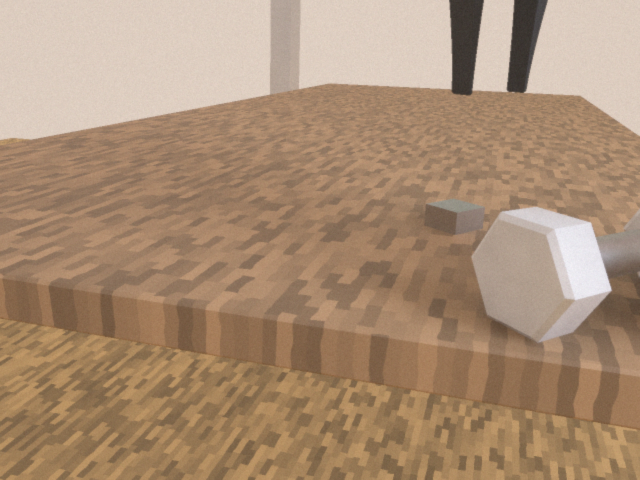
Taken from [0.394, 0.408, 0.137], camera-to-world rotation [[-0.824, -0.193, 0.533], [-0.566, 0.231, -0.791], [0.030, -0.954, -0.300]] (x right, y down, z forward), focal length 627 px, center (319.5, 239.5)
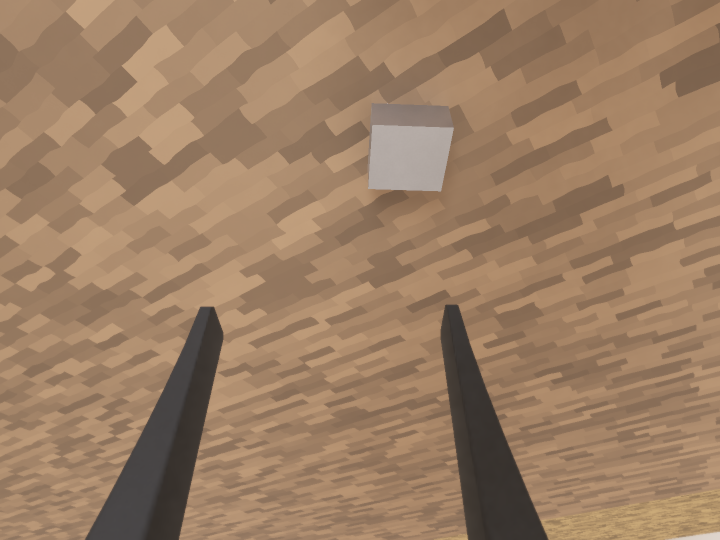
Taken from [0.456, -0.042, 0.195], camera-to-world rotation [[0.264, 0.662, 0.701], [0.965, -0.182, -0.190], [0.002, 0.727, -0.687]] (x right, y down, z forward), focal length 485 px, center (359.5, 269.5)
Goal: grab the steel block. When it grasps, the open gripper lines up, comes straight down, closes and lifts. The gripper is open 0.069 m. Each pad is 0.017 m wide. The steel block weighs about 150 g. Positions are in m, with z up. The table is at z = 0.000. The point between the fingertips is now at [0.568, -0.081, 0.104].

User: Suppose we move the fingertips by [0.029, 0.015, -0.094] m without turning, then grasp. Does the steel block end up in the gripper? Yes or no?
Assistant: No
